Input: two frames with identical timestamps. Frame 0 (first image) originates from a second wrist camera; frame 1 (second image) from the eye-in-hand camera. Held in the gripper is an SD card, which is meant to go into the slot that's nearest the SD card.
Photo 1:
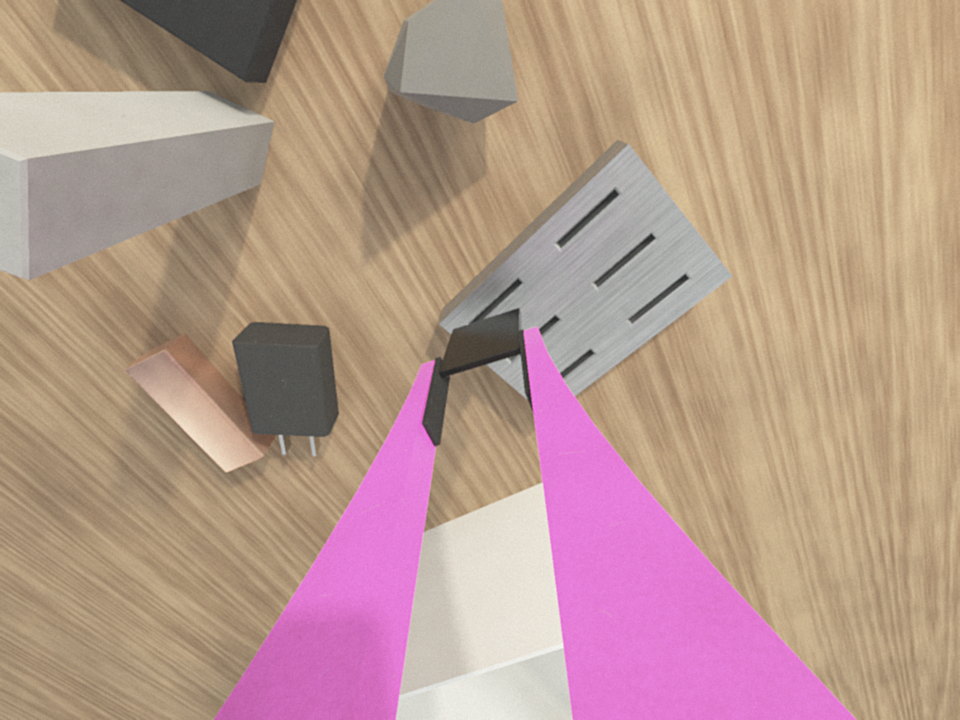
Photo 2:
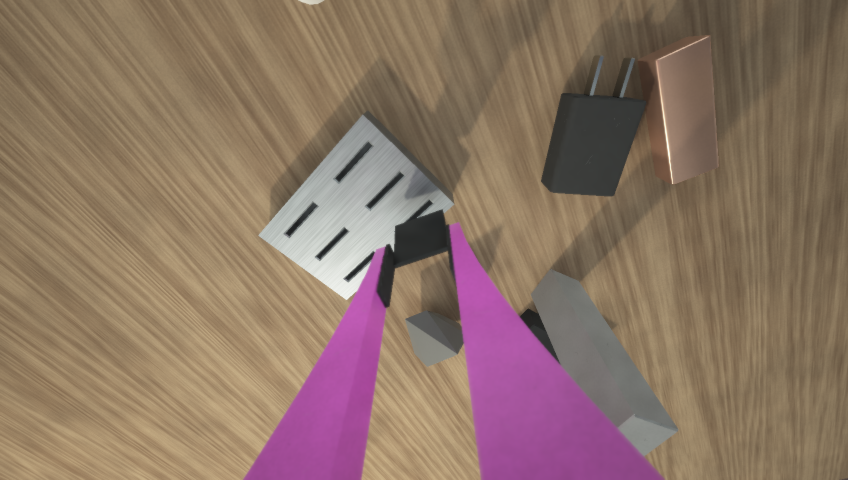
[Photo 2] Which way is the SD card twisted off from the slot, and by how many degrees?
Clockwise, 24°
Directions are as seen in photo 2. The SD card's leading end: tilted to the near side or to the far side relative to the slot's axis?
Near side
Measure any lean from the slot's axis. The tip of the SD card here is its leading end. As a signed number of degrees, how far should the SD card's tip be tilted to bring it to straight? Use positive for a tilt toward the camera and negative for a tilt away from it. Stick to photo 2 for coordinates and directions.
-3°
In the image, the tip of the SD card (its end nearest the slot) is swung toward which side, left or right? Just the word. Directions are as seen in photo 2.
left
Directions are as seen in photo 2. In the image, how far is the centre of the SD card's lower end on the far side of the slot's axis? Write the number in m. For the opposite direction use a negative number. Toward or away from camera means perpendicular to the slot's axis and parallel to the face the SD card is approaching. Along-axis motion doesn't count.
-0.0030
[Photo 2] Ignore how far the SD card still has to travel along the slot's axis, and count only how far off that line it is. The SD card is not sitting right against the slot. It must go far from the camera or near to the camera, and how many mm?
Far from the camera, by 3.0 mm.
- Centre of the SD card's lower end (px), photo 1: (486, 321)
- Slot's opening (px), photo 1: (495, 304)
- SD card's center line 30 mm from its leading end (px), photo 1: (479, 360)
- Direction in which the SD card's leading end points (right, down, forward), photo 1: [0.06, -0.43, 0.90]
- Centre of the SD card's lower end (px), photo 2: (419, 219)
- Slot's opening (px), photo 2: (413, 217)
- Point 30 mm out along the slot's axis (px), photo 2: (411, 247)
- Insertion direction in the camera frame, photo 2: [0.01, -0.47, 0.88]
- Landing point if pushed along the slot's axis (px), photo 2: (419, 212)
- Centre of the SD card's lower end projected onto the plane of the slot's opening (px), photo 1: (486, 312)
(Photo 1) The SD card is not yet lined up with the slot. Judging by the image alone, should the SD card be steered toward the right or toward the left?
Toward the right
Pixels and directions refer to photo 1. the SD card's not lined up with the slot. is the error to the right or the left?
to the left
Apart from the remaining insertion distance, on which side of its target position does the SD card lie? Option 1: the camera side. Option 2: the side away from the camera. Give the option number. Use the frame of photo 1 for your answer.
2
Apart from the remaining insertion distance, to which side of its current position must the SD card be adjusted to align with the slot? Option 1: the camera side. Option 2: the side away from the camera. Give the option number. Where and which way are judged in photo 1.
1
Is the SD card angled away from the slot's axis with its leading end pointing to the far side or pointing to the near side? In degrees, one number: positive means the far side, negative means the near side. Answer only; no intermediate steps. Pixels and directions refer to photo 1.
4
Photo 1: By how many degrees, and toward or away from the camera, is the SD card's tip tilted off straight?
4 degrees, away from the camera.
